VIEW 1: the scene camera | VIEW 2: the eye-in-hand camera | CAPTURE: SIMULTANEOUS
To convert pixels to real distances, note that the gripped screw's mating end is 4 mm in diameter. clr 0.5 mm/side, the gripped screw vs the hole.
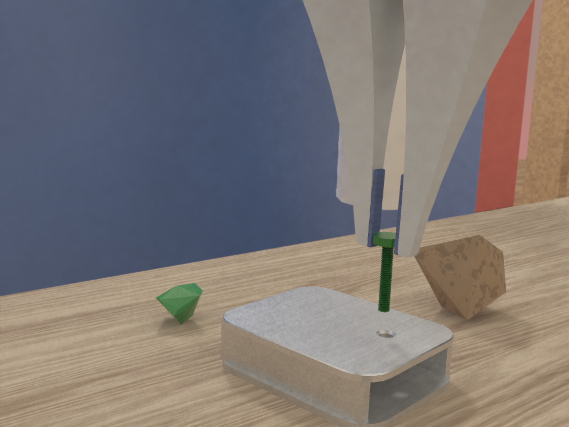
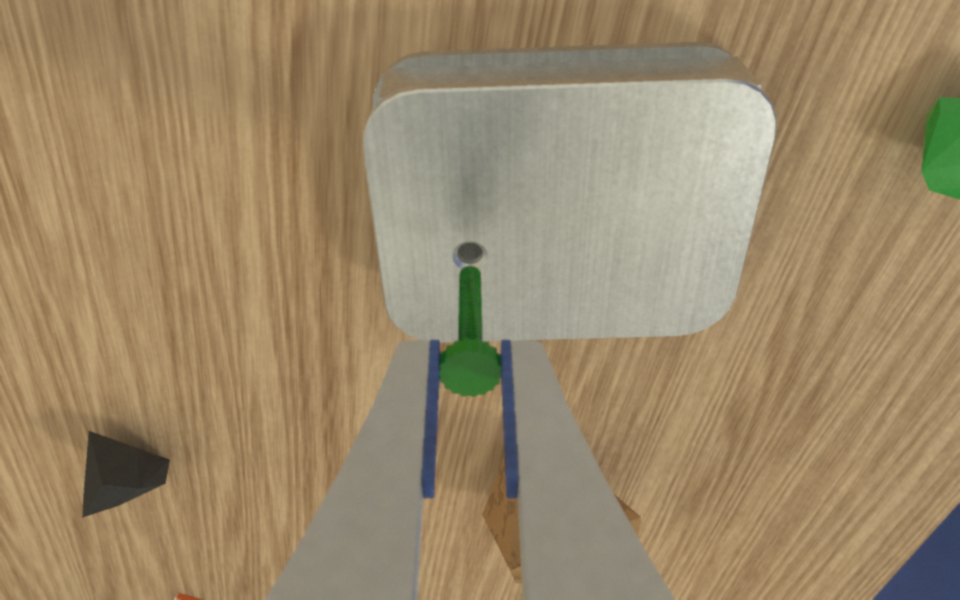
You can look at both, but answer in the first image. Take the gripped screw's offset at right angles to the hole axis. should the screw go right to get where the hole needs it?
yes

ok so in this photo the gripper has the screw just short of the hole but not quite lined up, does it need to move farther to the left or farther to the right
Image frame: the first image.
farther to the right

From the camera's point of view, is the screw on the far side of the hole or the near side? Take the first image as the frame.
The near side
